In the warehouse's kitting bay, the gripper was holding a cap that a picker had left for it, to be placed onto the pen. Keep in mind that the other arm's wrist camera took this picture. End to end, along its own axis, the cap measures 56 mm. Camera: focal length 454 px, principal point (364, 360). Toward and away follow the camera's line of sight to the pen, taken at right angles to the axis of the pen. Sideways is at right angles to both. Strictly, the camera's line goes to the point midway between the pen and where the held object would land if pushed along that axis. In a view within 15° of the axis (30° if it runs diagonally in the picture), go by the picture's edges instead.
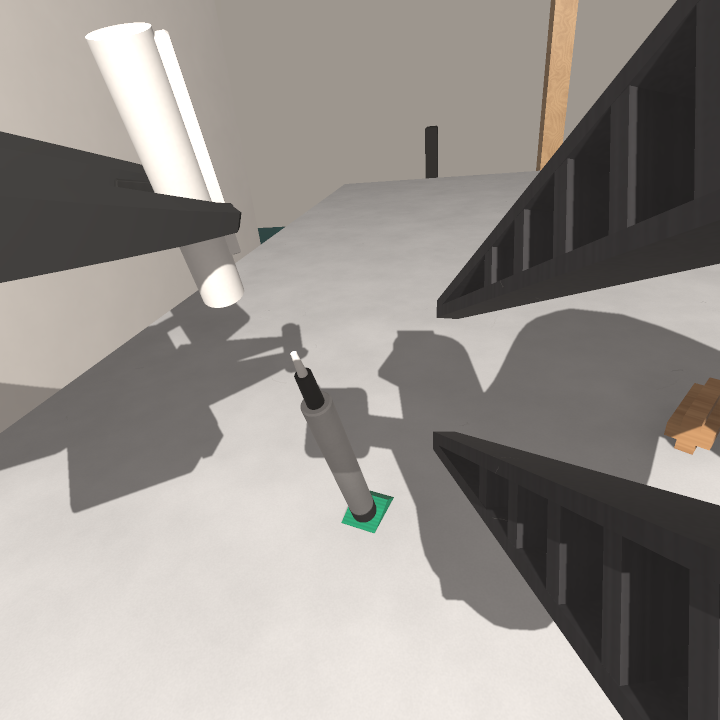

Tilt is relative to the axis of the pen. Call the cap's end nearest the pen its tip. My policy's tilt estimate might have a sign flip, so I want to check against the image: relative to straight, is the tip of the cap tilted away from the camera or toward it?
The tip is tilted away from the camera.

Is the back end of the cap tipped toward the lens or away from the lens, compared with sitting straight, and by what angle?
Toward the lens, 6°
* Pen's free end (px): (293, 353)
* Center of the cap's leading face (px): (224, 294)
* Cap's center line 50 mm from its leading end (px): (135, 73)
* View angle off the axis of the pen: 51°
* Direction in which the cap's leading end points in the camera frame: [0.08, 0.67, 0.74]
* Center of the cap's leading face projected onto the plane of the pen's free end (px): (258, 360)
